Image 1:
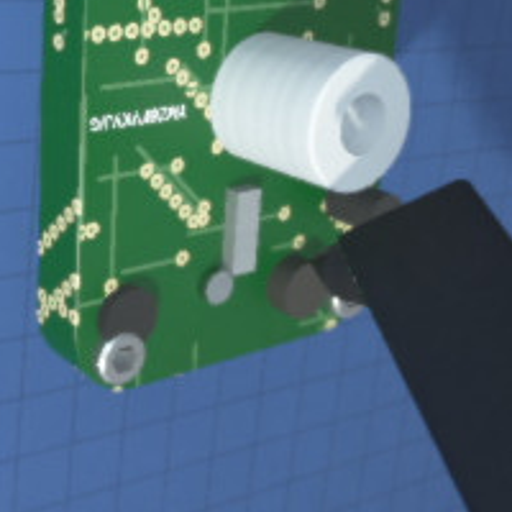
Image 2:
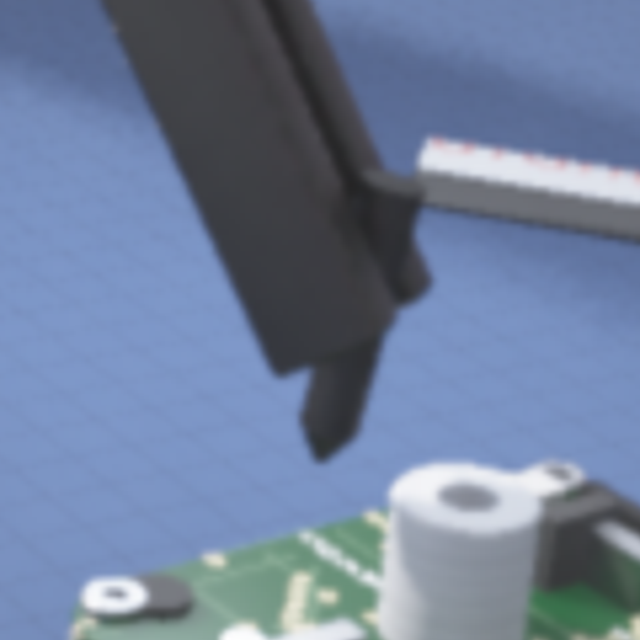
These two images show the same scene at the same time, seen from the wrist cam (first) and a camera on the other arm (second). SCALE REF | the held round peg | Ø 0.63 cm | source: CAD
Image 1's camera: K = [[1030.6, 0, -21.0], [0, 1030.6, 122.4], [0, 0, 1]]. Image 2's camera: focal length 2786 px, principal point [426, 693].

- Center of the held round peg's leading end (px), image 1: [315, 261]
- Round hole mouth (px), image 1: [363, 124]
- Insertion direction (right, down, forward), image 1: [-0.48, -0.22, 0.85]
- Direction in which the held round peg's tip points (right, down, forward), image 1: [-0.52, -0.07, 0.85]
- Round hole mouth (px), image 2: [468, 497]
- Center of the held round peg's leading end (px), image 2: [319, 462]
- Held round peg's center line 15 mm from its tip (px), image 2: [357, 322]
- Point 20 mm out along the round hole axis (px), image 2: [492, 311]
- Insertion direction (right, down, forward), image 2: [-0.11, 0.86, 0.50]
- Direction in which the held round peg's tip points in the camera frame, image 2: [-0.26, 0.86, 0.43]
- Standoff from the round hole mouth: 2.9 mm
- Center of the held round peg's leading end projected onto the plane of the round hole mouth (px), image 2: [316, 488]
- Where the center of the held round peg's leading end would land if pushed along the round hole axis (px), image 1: [293, 252]
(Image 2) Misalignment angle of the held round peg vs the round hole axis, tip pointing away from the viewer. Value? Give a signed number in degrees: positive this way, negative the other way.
-3.6
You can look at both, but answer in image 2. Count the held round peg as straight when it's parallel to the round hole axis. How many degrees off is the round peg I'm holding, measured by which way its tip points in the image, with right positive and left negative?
-8.4°
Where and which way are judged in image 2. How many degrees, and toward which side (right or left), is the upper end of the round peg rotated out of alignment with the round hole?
8.4° to the right
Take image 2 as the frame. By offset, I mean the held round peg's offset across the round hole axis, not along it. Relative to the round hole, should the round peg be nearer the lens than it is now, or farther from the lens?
Farther
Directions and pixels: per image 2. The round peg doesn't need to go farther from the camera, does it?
Yes, it does.
